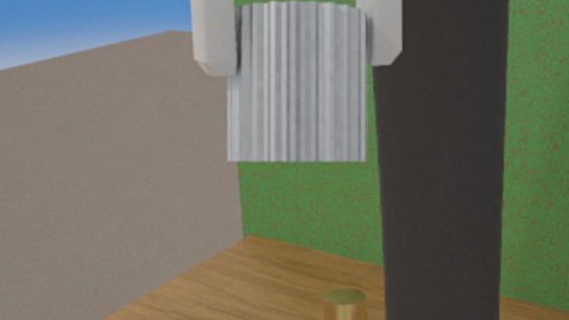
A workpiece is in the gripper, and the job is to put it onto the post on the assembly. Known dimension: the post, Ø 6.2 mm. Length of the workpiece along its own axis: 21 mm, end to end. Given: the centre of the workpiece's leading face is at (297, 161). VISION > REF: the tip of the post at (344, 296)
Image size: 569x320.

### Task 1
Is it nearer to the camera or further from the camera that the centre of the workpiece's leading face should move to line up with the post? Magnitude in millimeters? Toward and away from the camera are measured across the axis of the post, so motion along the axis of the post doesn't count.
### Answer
5.7 mm nearer
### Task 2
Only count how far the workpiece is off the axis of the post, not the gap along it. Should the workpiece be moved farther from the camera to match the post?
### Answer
No
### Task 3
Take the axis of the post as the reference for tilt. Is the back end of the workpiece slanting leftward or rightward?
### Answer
It slants rightward.
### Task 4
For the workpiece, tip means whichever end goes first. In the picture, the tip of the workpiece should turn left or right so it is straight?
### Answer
right
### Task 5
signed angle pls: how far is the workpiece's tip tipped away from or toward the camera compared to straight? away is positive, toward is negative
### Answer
-13°
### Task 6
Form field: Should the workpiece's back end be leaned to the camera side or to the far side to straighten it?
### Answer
The back end should be leaned 13° to the camera side.
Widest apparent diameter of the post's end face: 43 px
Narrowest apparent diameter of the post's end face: 16 px
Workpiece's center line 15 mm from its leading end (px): (297, 57)
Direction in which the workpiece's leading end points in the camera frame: [0.00, 1.00, -0.01]
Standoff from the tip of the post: 18.6 mm
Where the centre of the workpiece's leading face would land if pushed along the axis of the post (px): (301, 283)
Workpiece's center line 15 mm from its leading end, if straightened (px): (293, 57)
